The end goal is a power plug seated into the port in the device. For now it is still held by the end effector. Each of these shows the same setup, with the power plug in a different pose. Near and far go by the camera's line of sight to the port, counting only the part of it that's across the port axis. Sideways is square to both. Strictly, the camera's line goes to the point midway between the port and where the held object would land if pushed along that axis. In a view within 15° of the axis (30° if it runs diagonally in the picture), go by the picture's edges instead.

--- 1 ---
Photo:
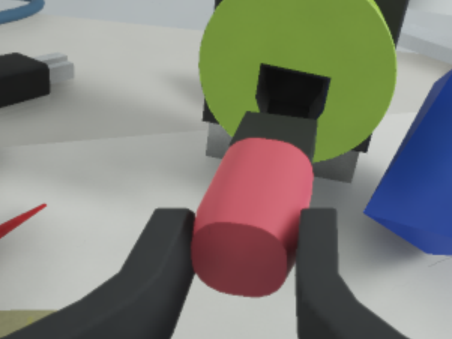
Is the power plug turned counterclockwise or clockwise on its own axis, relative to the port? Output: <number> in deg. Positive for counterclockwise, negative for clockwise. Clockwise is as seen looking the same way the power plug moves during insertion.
6
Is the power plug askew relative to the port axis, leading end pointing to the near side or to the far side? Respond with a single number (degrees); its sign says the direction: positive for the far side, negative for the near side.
-6
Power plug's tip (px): (280, 140)

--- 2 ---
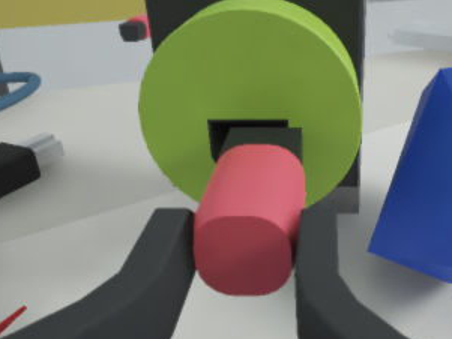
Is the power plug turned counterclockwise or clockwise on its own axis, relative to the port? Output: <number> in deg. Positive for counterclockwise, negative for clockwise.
0
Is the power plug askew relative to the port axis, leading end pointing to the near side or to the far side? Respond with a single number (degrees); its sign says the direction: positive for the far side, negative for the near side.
0
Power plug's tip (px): (268, 153)

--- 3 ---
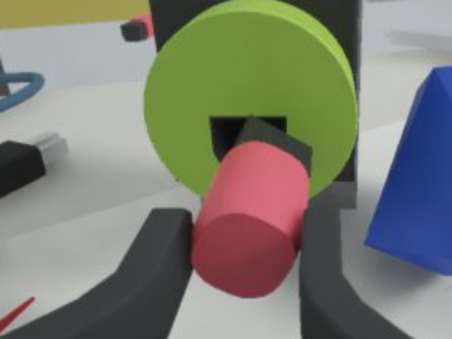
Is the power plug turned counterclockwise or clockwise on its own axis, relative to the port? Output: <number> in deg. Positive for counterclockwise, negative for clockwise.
-31
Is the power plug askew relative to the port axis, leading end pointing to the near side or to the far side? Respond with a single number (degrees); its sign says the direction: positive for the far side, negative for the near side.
0
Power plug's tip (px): (268, 153)

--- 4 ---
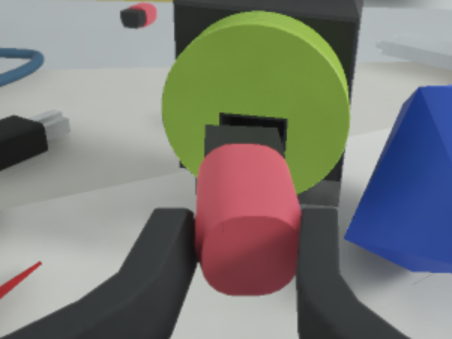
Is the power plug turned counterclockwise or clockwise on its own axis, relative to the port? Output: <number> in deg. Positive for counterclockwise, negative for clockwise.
-2
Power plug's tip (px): (240, 152)

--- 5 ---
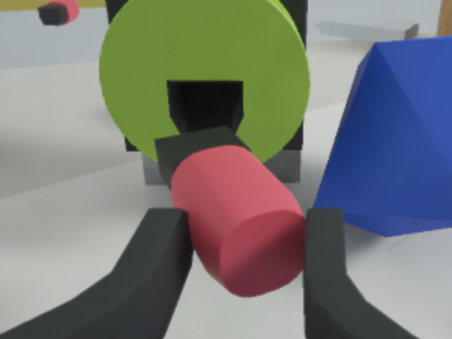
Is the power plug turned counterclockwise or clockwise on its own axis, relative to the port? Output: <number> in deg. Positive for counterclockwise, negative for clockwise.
3
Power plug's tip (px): (194, 159)

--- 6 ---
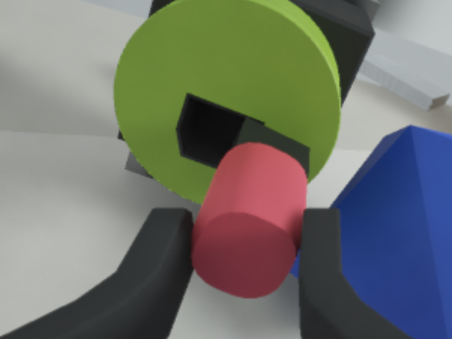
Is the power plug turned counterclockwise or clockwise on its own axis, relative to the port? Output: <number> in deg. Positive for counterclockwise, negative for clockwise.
-5
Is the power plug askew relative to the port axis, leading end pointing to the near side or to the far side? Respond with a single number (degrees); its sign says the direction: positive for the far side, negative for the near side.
1
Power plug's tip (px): (266, 155)

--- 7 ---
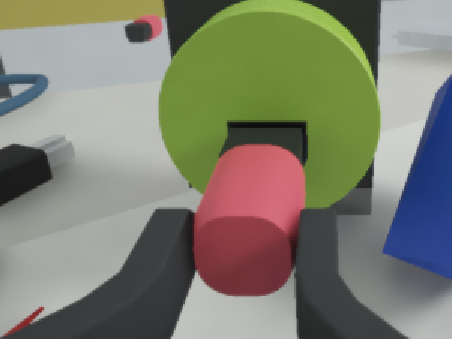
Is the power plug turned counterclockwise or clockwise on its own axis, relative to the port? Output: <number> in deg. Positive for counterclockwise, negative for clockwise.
0
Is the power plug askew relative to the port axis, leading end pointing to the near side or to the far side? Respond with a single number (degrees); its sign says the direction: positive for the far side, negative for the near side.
0
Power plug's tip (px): (268, 153)

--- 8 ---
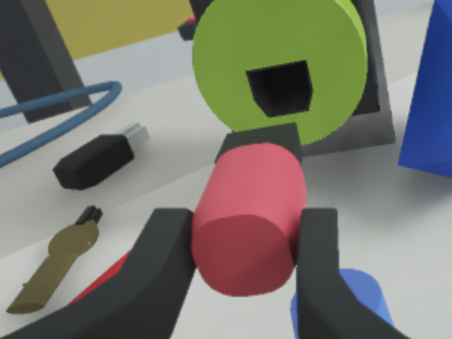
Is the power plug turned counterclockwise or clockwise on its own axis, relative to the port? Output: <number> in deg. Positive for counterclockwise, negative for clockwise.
-1
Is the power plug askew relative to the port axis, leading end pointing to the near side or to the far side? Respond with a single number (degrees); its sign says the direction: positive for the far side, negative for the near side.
4
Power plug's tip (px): (268, 153)
